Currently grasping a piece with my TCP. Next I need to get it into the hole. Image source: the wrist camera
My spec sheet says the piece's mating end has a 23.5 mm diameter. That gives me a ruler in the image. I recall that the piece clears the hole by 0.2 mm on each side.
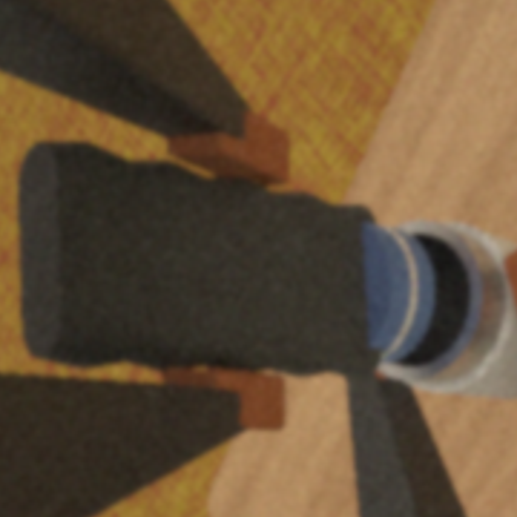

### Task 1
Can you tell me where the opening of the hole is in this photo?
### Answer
(413, 300)
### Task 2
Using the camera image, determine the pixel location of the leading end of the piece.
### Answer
(388, 296)
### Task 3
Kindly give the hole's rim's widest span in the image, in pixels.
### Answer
136
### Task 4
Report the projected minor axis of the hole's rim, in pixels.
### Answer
109
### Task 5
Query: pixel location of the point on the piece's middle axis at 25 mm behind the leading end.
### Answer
(268, 280)
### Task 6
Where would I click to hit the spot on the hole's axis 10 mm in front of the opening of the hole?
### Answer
(378, 291)
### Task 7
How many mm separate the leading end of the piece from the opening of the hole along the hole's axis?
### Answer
4.3 mm
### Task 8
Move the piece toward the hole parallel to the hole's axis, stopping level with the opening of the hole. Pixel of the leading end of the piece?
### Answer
(402, 299)
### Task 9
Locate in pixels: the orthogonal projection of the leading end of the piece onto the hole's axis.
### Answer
(399, 296)
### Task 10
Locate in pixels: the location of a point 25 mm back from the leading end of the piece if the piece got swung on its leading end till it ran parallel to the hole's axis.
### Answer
(288, 272)
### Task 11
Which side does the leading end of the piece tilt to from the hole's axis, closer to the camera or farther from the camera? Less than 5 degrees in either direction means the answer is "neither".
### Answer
Closer
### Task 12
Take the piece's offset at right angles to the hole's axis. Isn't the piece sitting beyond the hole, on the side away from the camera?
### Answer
Yes
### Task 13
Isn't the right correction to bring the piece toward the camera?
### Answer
Yes
